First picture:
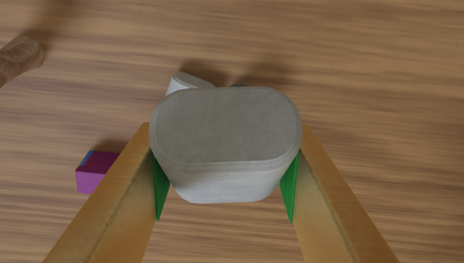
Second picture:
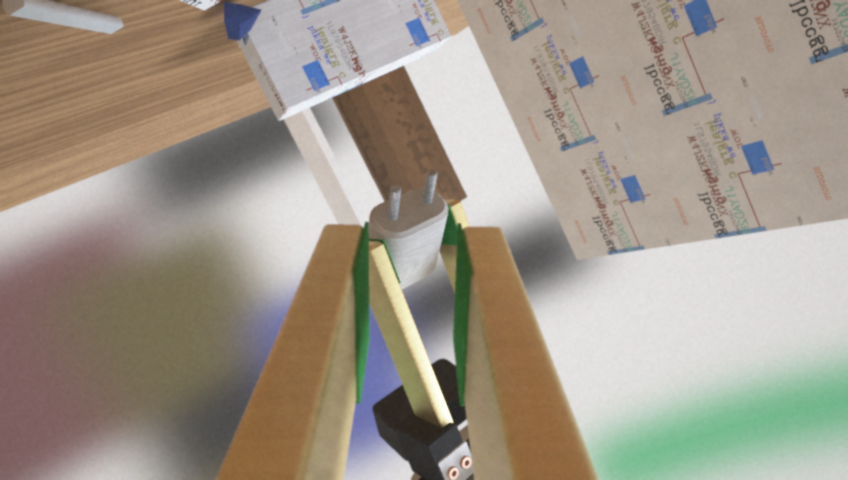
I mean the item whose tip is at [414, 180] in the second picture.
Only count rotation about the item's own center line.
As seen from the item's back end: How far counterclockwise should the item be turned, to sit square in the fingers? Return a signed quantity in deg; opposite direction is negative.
-3
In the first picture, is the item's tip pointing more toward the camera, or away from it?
away
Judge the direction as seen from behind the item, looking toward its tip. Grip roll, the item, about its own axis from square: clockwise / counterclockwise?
counterclockwise
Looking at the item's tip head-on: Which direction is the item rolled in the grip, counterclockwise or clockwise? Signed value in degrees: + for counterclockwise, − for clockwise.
-3
